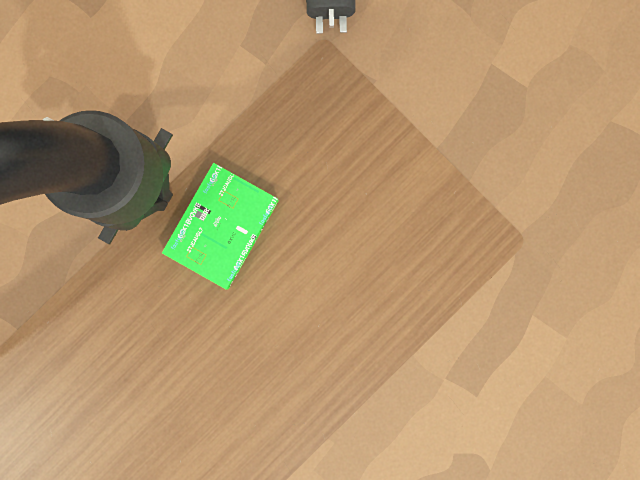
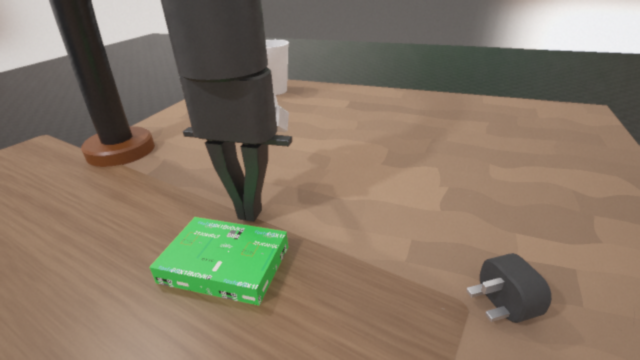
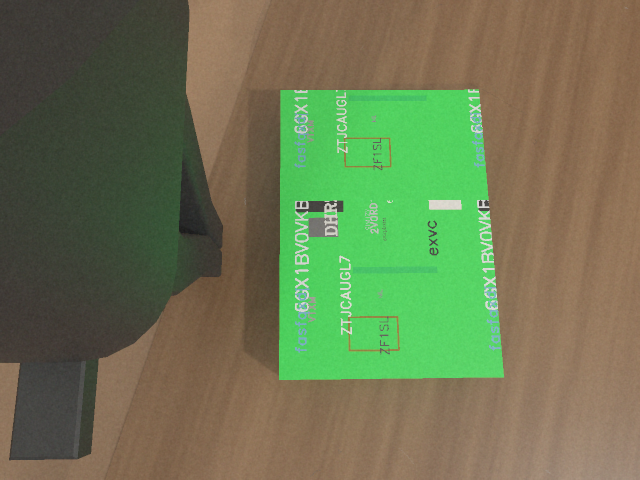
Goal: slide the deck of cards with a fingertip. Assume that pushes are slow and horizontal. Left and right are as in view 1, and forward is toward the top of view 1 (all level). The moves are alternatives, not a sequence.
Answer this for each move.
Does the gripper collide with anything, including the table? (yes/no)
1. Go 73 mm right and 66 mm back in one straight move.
yes
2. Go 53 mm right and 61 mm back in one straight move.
yes
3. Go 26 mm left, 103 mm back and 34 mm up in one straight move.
no
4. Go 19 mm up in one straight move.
no
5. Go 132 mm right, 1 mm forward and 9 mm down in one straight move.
yes
